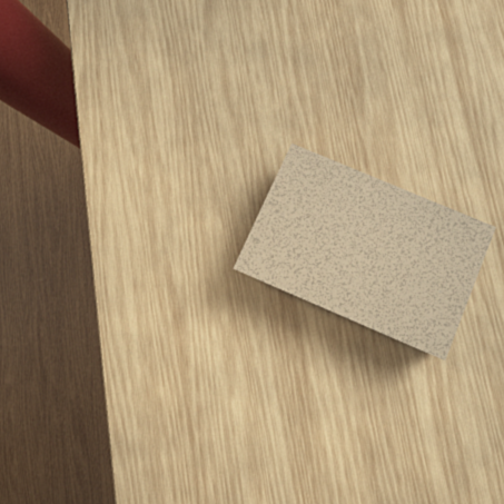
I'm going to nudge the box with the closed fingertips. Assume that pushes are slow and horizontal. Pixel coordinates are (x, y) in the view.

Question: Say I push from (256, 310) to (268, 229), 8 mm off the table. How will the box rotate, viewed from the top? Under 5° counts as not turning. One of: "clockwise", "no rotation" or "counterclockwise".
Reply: clockwise
